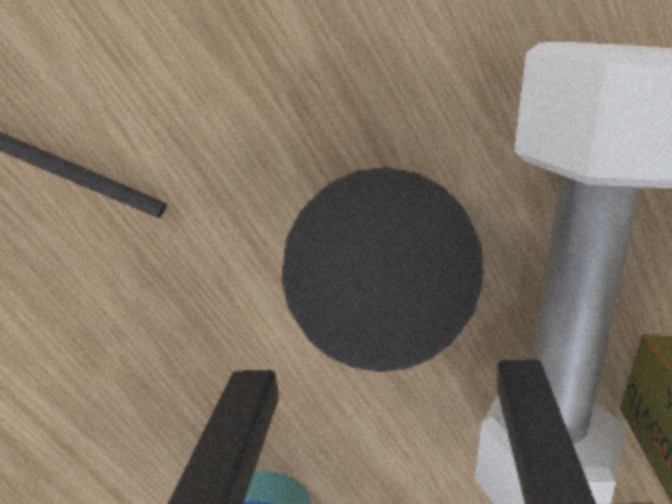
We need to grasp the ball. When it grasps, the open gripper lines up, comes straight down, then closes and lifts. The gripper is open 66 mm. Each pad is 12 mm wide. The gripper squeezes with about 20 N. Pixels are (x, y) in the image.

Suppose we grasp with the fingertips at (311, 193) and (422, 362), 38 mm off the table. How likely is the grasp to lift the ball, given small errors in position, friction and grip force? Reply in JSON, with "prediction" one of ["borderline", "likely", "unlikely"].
{"prediction": "likely"}
